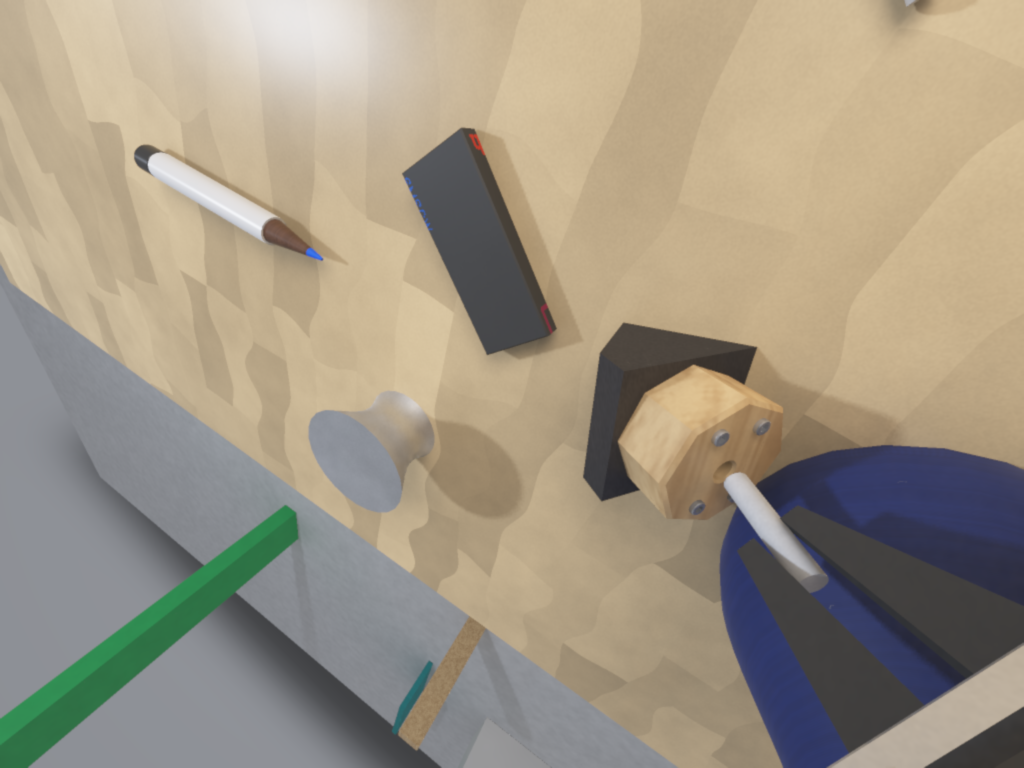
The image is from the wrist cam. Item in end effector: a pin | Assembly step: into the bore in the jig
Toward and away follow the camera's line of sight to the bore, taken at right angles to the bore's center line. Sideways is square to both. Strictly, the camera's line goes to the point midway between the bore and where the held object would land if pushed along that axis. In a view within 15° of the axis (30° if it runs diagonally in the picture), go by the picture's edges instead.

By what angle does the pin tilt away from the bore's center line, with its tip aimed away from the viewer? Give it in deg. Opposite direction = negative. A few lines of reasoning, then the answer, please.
If it were straight, the pin would be seen about 64° from end-on
It's seen about 52° from end-on
Its back end leans 64 - 52 = 12° toward the viewer, so its tip points away from the viewer
=> 12
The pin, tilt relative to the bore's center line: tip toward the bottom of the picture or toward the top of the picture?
up
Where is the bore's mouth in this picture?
(724, 472)
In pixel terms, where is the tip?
(735, 481)
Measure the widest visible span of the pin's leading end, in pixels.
25
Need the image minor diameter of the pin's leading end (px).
16
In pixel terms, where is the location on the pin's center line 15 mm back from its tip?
(769, 526)
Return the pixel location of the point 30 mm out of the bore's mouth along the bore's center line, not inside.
(832, 561)
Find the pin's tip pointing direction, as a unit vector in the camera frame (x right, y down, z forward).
[-0.06, -0.50, 0.86]
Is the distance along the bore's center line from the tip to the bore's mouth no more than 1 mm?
no
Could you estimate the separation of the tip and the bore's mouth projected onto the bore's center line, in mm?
3.9
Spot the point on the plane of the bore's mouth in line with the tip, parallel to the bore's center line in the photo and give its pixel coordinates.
(724, 472)
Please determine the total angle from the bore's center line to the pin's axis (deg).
17
